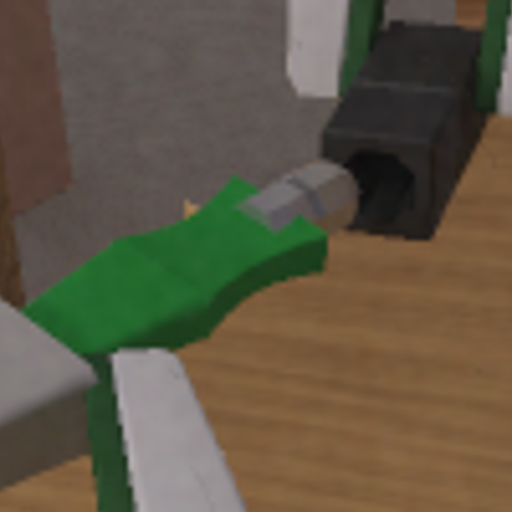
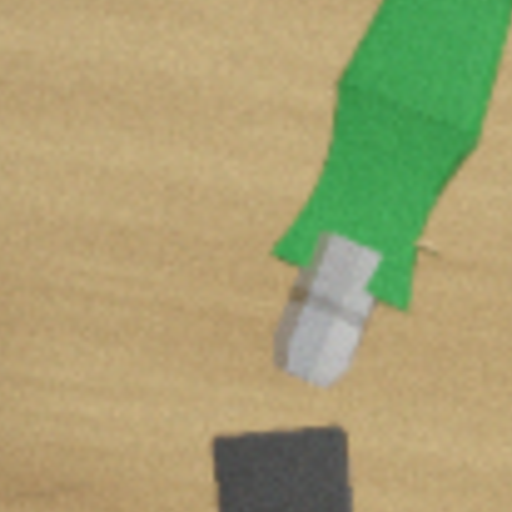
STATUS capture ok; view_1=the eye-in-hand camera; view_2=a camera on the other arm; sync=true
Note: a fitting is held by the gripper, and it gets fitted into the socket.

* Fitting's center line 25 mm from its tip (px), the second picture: (423, 74)
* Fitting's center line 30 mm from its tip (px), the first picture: (87, 329)
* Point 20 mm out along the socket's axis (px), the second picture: (258, 174)
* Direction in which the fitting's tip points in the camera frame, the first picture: [0.76, -0.46, 0.46]
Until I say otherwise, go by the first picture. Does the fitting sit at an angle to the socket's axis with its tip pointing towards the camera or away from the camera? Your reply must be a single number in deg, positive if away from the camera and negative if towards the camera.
-13
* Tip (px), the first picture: (341, 188)
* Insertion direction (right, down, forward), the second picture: [0.08, 0.99, 0.14]
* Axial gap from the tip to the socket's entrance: 3.9 mm
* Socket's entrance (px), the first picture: (375, 187)
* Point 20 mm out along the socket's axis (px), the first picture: (312, 304)
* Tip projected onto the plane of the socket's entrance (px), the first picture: (353, 167)
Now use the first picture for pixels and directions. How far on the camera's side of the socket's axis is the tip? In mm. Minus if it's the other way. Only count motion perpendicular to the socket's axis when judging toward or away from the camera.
0.7
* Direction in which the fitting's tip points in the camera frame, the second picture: [-0.38, 0.91, 0.12]
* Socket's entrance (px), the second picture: (280, 430)
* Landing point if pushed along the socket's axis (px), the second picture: (306, 428)
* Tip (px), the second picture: (301, 378)
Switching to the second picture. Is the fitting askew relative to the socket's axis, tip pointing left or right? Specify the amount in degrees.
Left, 27°
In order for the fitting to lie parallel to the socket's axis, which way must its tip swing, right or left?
Right
